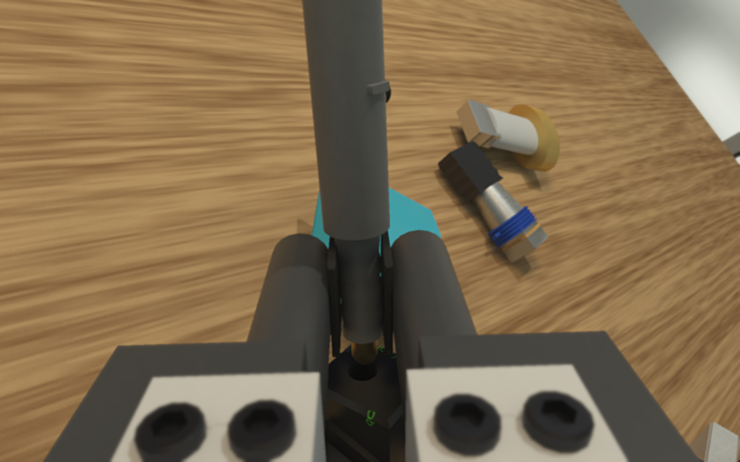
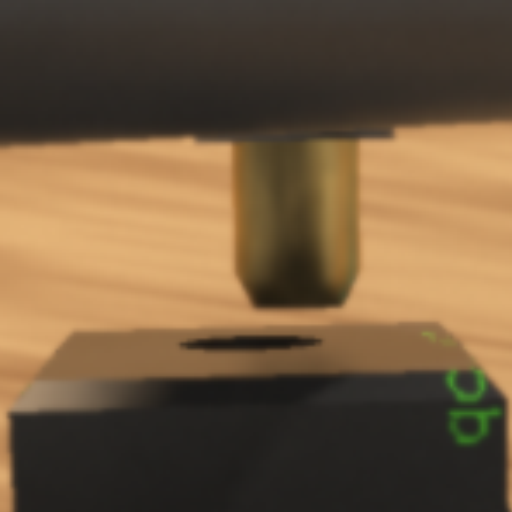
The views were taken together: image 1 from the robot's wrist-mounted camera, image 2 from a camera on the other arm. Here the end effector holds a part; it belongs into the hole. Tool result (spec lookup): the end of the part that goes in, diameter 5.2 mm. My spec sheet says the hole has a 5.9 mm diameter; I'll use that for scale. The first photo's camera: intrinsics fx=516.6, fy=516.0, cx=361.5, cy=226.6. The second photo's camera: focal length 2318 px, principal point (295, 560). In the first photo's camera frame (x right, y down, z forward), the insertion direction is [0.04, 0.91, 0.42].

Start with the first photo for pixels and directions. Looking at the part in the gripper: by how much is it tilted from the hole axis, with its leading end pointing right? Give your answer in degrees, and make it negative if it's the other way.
+1
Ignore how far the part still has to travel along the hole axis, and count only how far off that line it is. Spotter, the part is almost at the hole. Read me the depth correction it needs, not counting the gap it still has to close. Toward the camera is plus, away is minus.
+2.0 mm
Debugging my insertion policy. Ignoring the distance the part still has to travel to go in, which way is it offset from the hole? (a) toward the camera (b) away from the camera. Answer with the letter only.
b
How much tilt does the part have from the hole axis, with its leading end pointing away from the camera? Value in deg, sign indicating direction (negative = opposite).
-1
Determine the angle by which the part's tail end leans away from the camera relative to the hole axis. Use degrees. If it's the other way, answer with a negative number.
+1
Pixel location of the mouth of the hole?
(362, 370)
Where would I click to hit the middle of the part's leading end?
(365, 358)
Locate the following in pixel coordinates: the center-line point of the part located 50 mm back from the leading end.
(349, 107)
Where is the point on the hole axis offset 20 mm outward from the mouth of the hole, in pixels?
(358, 283)
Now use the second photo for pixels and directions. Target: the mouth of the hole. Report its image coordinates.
(251, 343)
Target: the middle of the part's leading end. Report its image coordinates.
(298, 307)
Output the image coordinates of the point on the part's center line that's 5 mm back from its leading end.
(295, 182)
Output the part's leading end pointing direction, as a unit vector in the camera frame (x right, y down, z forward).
[0.02, 0.99, 0.17]
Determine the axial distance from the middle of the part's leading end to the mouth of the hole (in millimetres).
1.3 mm
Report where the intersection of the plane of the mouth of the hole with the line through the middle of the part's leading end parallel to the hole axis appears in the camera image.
(299, 339)
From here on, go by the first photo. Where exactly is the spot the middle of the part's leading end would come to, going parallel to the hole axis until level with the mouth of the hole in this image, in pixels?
(365, 363)
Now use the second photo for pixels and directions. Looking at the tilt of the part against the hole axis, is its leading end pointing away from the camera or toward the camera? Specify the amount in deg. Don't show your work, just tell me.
Toward, 1°
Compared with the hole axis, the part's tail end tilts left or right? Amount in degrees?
0°
